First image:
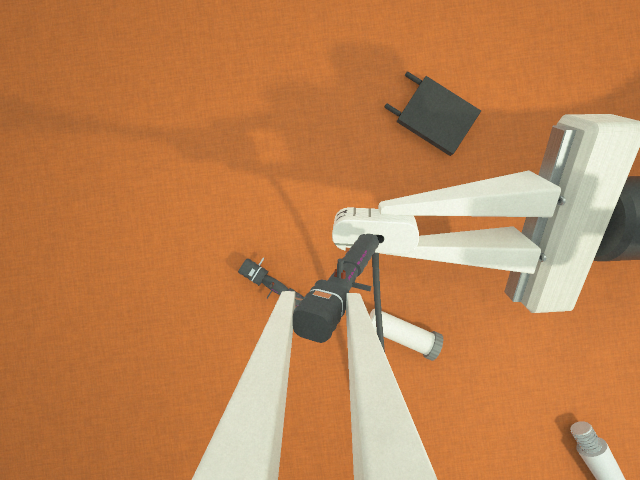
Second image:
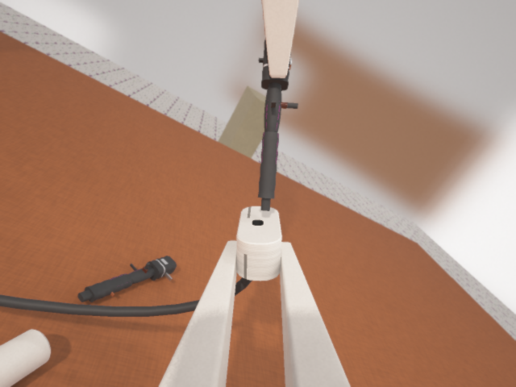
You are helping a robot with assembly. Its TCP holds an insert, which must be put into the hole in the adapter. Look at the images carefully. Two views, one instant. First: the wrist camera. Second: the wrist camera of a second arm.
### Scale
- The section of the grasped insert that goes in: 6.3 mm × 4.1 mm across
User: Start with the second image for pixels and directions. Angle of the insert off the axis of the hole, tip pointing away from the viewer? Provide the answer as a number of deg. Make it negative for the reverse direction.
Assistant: -16
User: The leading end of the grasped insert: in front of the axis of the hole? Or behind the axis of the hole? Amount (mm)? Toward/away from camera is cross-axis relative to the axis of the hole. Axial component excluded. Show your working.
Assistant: The second image: tip at (265, 210), hole at (257, 222)
The first image: tip at (371, 237), hole at (377, 239)
Let g be the gap along the axis, d the offset away from the second image's camera, and s the offset to the right in the second image
s ≈ 3.2 mm
In the second image it looks 5.6 mm out along the axis: 0.93 g + 0.37 d = 5.6
In the first image it looks -2.8 mm across the axis (right is positive): -0.99 d + 0.13 s = -2.8
Solving: g = 4.7 mm, d = 3.2 mm
So: 3.2 mm behind
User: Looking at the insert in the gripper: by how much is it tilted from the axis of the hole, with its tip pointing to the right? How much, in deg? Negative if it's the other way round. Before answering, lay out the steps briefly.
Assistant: Tip at (265, 210)
50 mm back along its center line: (273, 99)
If it were straight, that would be at (268, 93)
The difference has a component of 5.8 px to the right
At about 2.34 px/mm, that's 5.8 / 2.34 = 2.5 mm
Its tail end leans asin(2.5 / 50) = 3° that way, so its tip points to the left
So: -3
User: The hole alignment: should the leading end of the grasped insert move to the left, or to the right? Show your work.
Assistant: Tip at (265, 210), hole at (257, 222)
Gap along the axis ≈ 4.7 mm
Pushed straight in, it lands at (264, 220)
Its miss has a component of 7.0 px to the right
Scale that way ≈ 2.23 px/mm
Offset = 7.0 / 2.23 = 3.1 mm
So: Left
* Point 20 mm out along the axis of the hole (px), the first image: (378, 259)
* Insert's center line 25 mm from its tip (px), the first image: (356, 259)
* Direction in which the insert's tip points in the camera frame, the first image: [0.38, -0.39, 0.84]
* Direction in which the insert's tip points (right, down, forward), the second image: [-0.08, 1.00, 0.01]
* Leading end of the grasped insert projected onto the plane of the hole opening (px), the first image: (371, 233)
